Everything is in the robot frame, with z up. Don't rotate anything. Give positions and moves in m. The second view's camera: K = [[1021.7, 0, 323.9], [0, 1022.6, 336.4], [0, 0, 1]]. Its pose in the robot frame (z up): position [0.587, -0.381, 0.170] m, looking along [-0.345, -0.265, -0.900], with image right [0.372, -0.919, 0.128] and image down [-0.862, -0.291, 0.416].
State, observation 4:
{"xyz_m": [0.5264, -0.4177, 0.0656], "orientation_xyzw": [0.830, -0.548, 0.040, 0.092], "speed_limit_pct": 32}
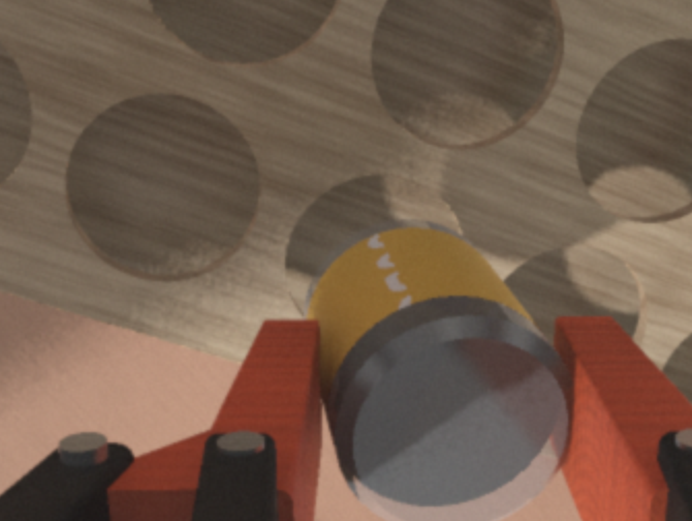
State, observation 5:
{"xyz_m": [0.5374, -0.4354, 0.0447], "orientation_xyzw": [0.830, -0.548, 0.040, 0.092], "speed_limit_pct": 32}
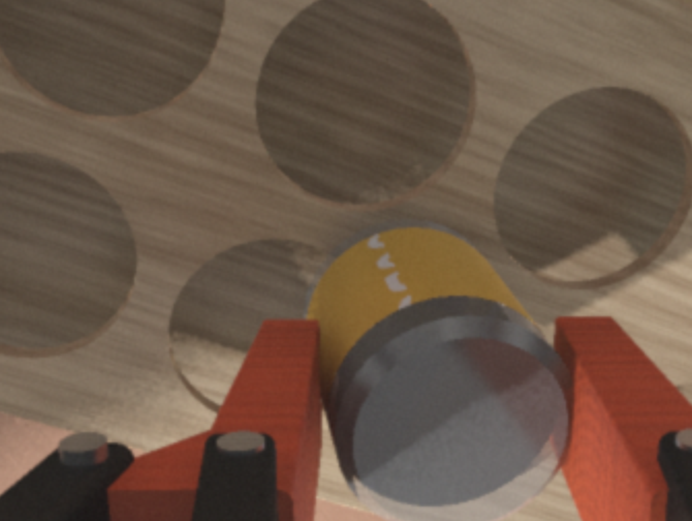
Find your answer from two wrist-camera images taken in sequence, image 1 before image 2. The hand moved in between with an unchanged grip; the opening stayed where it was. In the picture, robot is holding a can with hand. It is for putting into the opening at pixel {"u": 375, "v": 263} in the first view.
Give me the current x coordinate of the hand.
0.5374 m
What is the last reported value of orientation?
[0.830, -0.548, 0.040, 0.092]
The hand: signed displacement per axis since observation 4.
[0.0110, -0.0177, -0.0209]
